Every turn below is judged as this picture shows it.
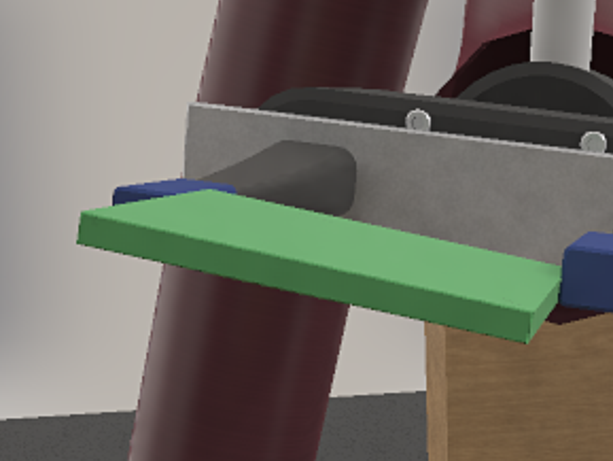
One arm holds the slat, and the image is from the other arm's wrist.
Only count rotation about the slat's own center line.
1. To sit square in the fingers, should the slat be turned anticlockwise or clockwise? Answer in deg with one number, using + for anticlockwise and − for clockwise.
5
